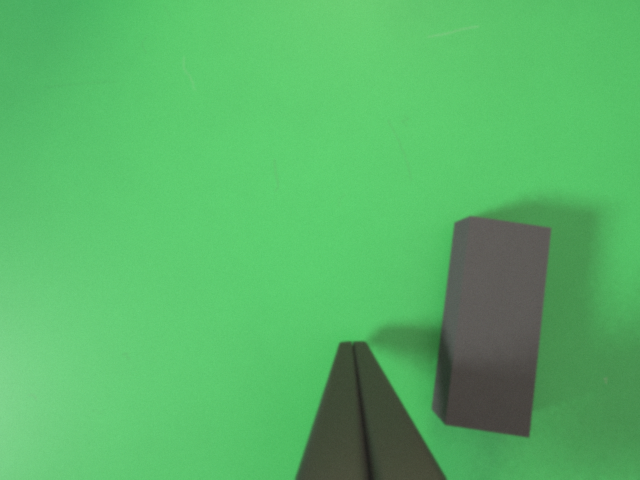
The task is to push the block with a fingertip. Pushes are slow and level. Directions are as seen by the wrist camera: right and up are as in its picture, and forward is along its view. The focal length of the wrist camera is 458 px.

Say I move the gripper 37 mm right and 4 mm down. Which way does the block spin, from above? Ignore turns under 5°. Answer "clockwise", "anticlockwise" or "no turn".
anticlockwise

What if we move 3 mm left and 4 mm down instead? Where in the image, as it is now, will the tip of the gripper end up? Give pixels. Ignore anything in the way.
(340, 360)

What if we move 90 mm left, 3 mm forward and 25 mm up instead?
(50, 258)
